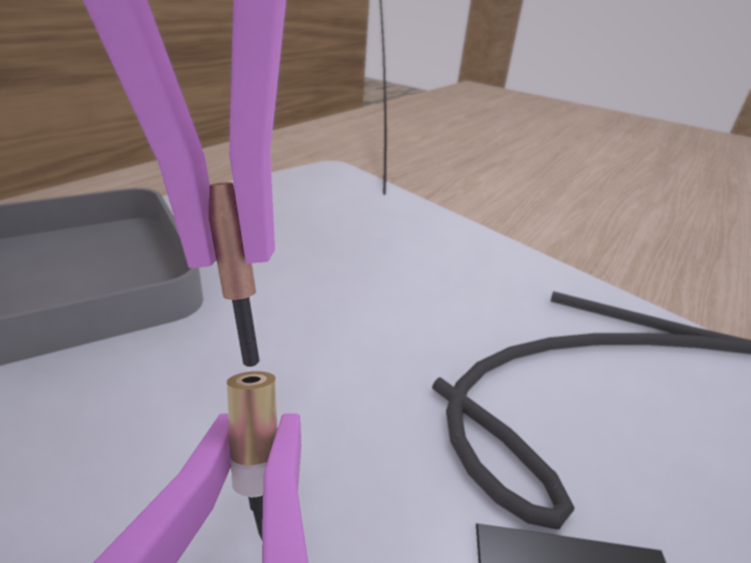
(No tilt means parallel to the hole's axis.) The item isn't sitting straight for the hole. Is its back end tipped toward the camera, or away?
Toward
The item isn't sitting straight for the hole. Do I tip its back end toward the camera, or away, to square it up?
Away
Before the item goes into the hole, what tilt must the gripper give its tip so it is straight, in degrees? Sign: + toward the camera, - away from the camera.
+7°
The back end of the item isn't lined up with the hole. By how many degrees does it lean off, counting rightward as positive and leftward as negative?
-6°
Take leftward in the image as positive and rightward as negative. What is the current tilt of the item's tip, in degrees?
-6°
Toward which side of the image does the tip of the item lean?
Right
